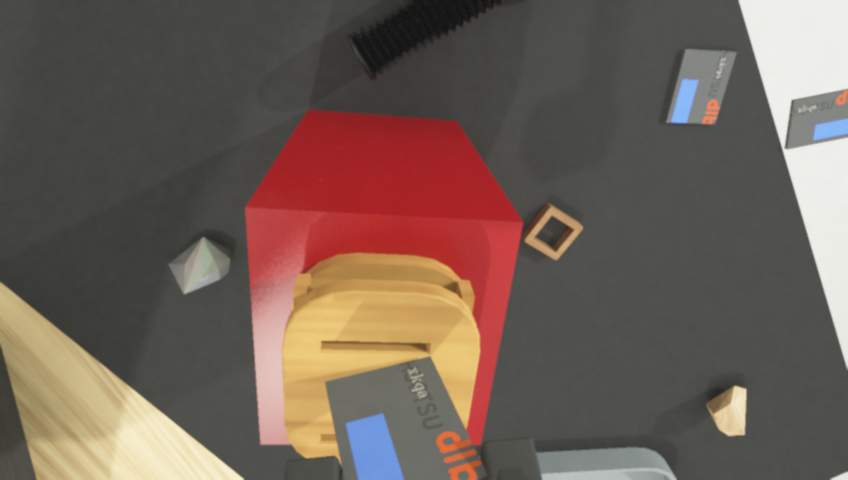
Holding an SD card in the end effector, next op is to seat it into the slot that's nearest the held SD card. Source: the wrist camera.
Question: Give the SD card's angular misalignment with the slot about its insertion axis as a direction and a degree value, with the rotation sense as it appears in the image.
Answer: anticlockwise 7.5 deg
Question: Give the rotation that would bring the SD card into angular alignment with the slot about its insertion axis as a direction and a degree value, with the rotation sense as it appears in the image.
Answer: clockwise 7.5 deg
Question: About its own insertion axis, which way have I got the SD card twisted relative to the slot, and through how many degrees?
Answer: Counterclockwise, through 7.5 degrees.
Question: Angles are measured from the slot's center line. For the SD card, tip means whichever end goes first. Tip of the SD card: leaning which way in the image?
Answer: Left
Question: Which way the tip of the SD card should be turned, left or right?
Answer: It should be turned to the right.
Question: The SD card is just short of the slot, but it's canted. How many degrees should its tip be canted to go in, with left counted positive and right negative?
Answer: -13.3°
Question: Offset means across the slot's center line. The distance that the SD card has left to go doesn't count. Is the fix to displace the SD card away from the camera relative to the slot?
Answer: No
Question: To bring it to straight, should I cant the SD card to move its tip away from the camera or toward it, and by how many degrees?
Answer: Tip away from the camera, 2.9°
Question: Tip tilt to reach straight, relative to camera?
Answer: 2.9° away from the camera.
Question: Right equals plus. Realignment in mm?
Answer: -1 mm
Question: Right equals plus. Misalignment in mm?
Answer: 1 mm
